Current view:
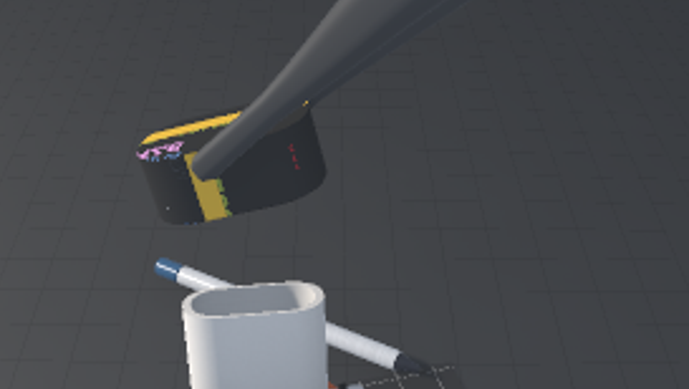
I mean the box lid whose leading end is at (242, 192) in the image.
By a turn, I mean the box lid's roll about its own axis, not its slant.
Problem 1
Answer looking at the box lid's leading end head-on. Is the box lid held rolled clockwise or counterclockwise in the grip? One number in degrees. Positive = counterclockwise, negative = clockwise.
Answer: -11
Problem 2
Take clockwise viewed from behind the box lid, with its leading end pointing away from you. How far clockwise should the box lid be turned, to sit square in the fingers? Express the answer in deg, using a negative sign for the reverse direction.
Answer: 11
